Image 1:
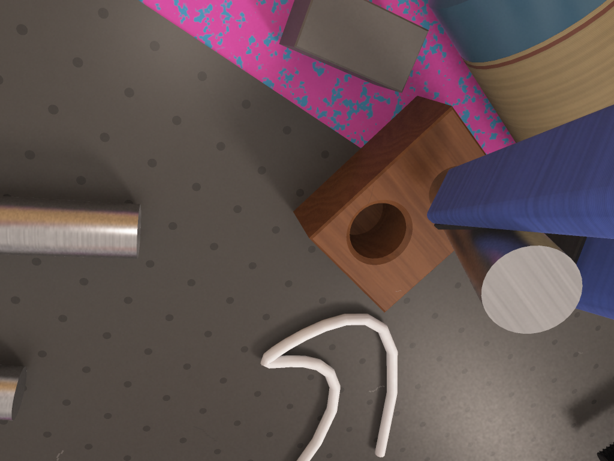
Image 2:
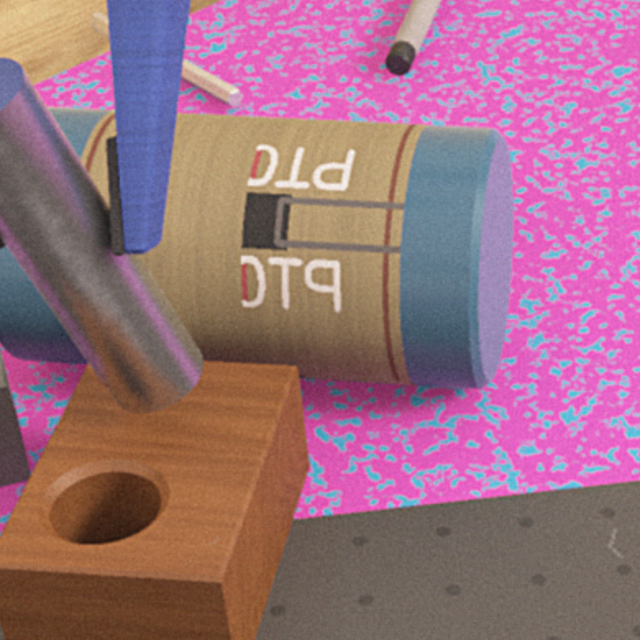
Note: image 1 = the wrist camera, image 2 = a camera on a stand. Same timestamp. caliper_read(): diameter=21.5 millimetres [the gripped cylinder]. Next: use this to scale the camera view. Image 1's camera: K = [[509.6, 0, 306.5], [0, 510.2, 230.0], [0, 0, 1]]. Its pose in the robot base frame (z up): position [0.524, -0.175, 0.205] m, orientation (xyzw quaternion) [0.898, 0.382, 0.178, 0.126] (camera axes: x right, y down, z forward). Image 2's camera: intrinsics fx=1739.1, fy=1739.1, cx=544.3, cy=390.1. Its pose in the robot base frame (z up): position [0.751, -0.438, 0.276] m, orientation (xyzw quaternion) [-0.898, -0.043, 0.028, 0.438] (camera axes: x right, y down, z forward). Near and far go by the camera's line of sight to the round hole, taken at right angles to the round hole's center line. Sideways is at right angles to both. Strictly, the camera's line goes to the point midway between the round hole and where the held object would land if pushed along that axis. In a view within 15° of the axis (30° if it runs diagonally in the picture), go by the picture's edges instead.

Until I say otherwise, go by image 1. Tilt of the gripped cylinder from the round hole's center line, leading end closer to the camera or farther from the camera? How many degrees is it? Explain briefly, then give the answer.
If it were straight, the gripped cylinder would be seen about 34° from end-on
It's seen about 19° from end-on
Its rear end leans 34 - 19 = 15° closer to the camera, so its leading end points farther from the camera
Answer: farther, 15°

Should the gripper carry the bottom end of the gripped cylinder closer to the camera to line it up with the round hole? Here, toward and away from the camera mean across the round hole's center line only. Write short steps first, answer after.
Image 1: leading end at [458, 194], round hole at [379, 233]
Image 2: leading end at [158, 376], round hole at [104, 500]
Let g be the gap along the axis, d the offset away from image 1's camera, and s the offset downward in image 1
s ≈ -29.9 mm
In image 1 it looks 9.3 mm out along the axis: 0.51 g + 0.85 d + 0.13 s = 9.3
In image 2 it looks 24.3 mm out along the axis: 0.77 g - 0.17 d - 0.62 s = 24.3
Solving: g = 9.6 mm, d = 9.7 mm
Answer: yes

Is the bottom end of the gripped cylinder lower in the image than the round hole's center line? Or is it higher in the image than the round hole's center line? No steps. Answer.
higher
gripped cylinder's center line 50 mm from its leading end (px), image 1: [493, 240]
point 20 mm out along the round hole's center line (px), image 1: [399, 253]
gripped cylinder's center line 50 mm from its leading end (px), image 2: [52, 216]
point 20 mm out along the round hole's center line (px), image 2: [87, 427]
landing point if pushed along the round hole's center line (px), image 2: [164, 410]
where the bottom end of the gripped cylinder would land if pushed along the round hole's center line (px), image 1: [445, 186]

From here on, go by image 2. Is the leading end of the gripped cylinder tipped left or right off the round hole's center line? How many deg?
right, 17°

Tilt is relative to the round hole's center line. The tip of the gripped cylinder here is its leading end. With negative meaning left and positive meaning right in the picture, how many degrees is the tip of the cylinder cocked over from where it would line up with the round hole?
17°
